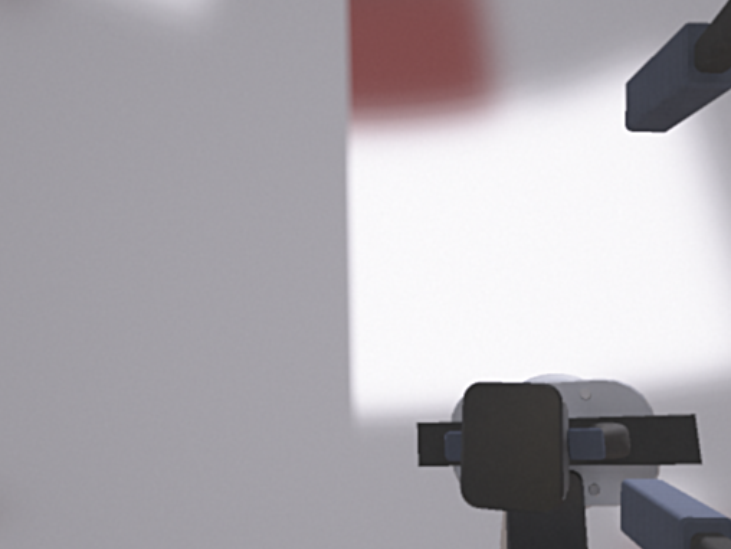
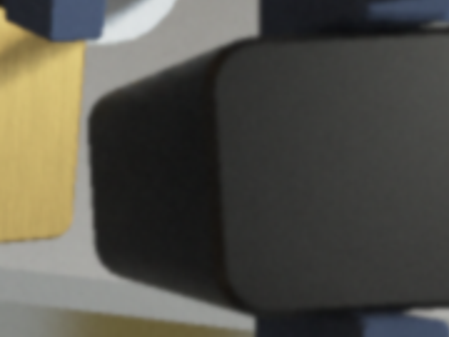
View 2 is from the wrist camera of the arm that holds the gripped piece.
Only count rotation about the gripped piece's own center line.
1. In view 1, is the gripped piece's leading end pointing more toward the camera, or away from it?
Toward
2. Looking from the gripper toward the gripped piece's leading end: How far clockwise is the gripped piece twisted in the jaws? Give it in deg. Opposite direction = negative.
-4
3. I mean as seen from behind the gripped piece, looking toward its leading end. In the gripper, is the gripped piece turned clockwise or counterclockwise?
Counterclockwise
